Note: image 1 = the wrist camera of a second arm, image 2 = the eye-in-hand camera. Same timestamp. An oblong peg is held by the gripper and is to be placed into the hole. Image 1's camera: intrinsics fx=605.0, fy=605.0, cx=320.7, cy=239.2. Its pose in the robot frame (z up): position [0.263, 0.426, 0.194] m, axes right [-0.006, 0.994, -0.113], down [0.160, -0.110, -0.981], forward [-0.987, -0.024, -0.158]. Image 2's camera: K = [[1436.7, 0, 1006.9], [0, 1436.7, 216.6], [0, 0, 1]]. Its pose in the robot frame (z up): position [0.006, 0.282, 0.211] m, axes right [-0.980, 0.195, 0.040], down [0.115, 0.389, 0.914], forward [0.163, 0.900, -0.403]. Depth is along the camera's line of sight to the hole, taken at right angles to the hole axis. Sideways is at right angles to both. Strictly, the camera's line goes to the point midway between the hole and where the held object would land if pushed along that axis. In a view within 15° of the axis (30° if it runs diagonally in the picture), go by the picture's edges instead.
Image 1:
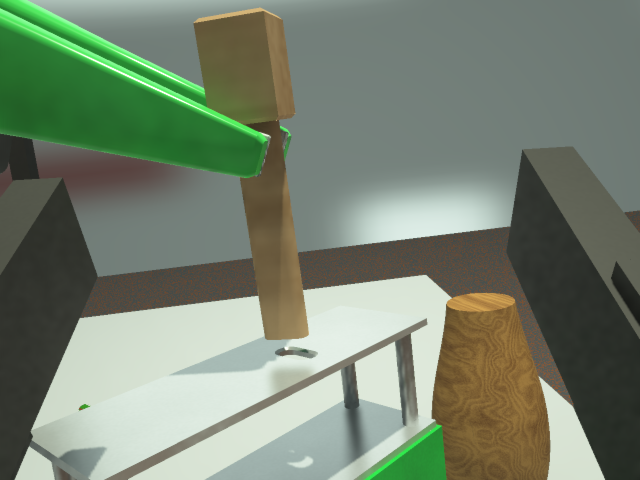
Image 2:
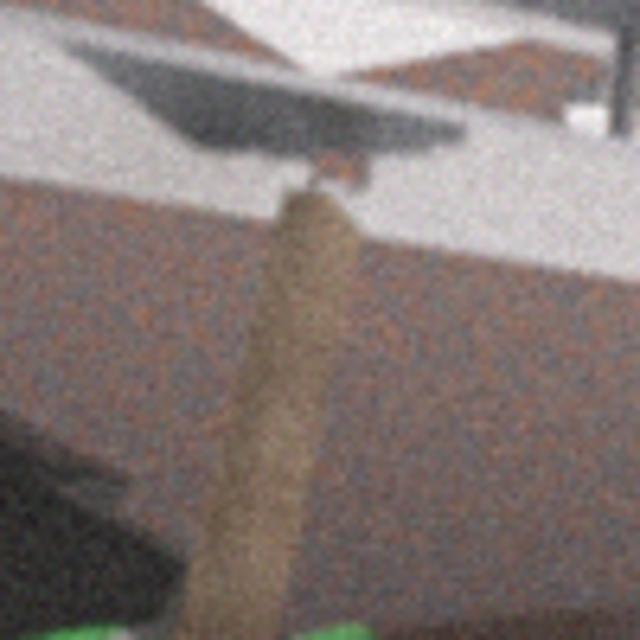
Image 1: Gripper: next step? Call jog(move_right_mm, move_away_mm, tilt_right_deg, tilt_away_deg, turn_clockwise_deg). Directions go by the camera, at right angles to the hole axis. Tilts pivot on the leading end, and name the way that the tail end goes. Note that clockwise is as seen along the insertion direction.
jog(1.9, -0.5, 1, 3, 32)
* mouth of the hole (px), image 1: (296, 353)
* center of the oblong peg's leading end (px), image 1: (287, 335)
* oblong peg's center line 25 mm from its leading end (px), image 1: (273, 246)
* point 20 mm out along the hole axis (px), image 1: (287, 281)
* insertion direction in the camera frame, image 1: [0.11, 0.98, 0.16]
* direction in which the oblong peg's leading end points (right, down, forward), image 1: [0.13, 0.97, 0.20]
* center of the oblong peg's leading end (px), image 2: (323, 211)
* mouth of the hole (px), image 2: (337, 178)
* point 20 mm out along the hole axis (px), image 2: (310, 346)
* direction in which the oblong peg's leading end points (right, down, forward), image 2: [0.01, -0.91, 0.41]
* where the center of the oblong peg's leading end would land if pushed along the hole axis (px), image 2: (330, 170)
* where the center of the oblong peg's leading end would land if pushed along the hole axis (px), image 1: (289, 353)

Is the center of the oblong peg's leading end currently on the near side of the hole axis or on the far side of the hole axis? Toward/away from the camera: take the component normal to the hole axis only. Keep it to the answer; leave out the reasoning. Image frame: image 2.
near side

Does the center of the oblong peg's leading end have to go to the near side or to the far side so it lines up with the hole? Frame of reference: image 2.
far side

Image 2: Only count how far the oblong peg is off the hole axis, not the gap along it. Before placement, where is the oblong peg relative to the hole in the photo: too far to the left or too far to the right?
It's too far to the left.

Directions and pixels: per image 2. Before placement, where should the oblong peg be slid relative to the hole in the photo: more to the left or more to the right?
It should be slid more to the right.
